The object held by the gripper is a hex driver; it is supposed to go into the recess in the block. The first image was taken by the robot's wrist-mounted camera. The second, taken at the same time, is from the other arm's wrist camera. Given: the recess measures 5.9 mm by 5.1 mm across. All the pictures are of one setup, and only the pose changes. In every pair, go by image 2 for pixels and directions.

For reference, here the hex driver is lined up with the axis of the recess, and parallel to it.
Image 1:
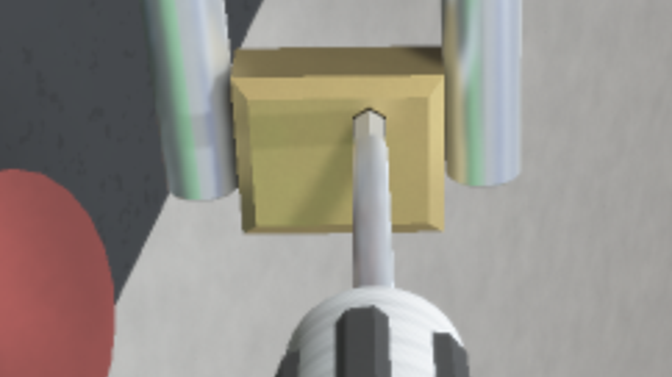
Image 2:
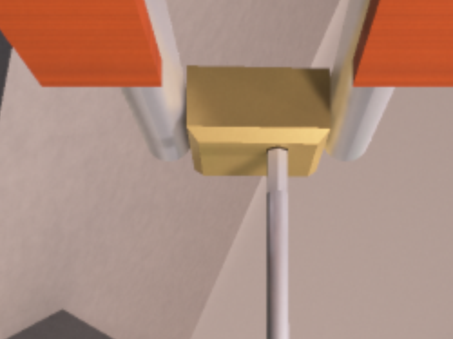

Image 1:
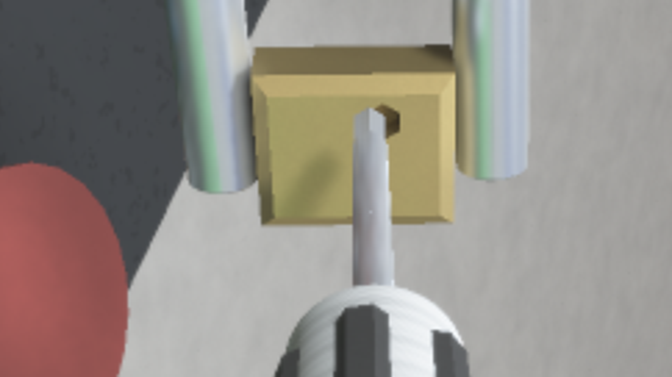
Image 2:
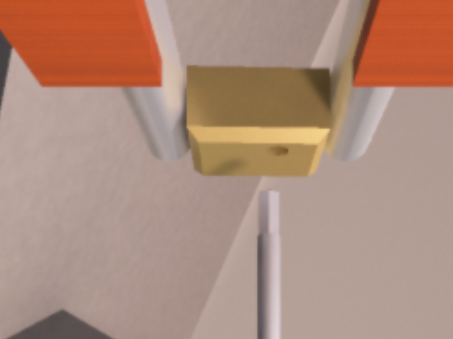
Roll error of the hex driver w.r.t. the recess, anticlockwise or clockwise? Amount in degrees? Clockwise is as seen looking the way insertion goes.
0°

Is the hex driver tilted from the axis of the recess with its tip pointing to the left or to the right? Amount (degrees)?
0°
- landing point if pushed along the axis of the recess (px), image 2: x=268, y=143

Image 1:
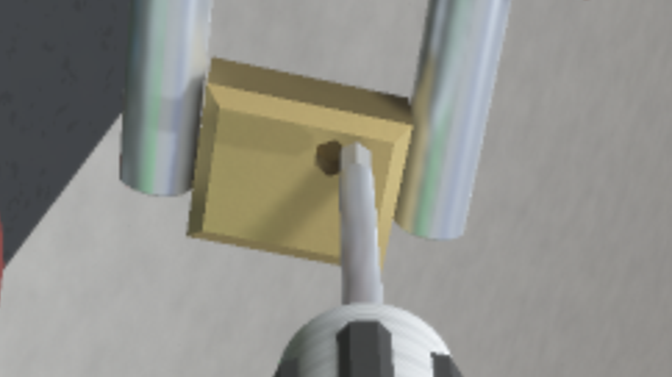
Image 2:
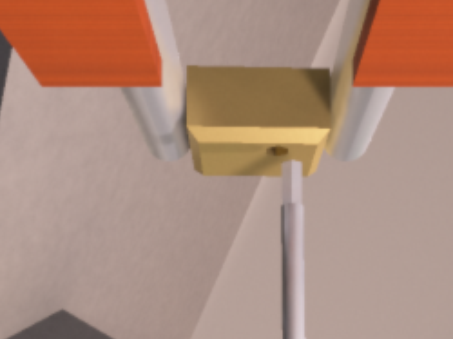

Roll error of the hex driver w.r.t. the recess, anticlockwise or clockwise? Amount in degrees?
6° anticlockwise

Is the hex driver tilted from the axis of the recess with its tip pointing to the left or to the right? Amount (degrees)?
0°
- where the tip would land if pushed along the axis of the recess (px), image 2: x=291, y=147

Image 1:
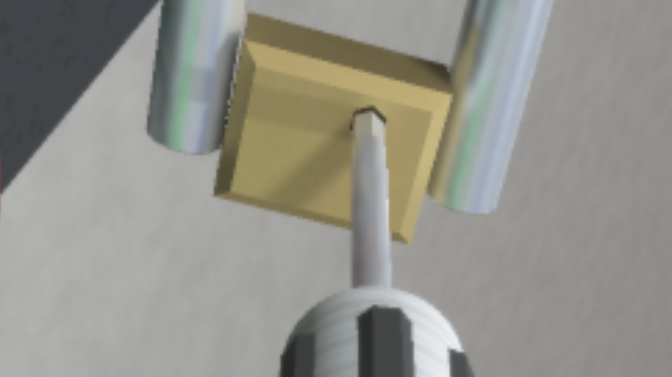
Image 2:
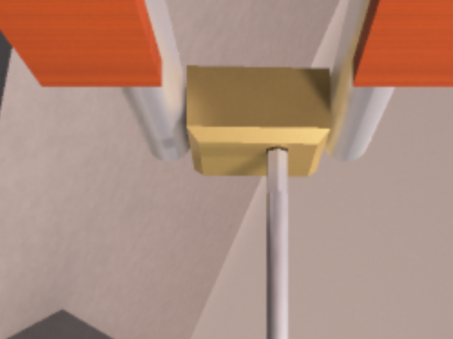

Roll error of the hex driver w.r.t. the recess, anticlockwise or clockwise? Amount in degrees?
0°

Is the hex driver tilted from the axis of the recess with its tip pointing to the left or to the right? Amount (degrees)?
0°
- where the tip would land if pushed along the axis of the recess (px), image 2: x=277, y=151

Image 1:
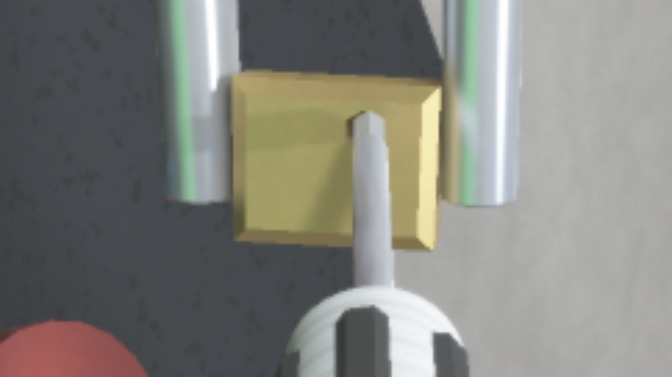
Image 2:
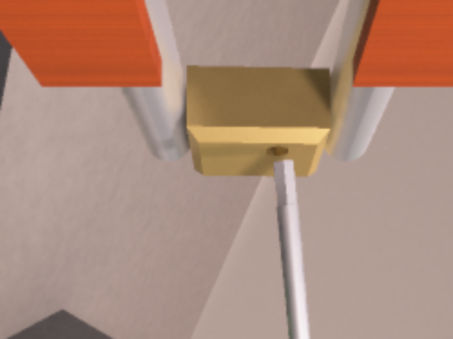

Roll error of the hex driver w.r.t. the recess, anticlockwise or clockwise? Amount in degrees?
2° anticlockwise

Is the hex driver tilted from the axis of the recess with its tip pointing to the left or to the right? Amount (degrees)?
6° left
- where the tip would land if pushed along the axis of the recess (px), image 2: x=282, y=149
